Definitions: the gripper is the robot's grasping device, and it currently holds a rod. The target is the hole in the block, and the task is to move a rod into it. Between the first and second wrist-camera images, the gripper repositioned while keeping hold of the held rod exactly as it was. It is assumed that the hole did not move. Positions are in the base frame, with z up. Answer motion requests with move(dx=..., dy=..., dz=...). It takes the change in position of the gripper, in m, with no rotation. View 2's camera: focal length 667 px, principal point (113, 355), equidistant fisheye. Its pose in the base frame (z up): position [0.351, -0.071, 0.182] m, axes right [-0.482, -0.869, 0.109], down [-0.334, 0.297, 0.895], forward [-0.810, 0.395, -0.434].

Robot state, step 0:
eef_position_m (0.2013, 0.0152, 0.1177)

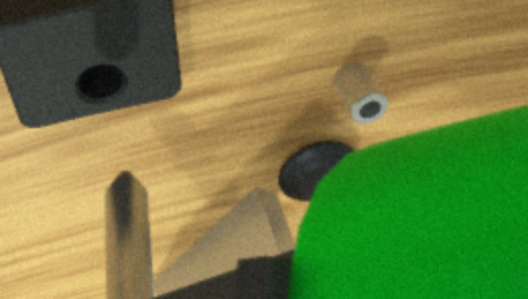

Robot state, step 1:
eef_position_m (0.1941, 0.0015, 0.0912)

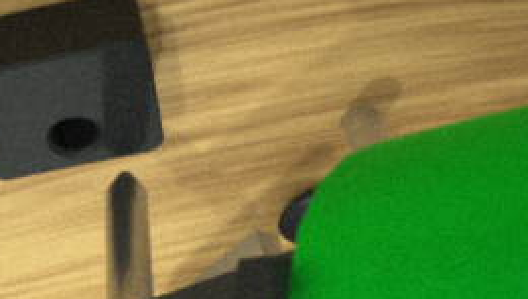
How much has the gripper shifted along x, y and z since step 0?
(-0.0072, -0.0137, -0.0265)
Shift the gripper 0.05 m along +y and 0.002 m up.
move(dx=0.0000, dy=0.0500, dz=0.0020)
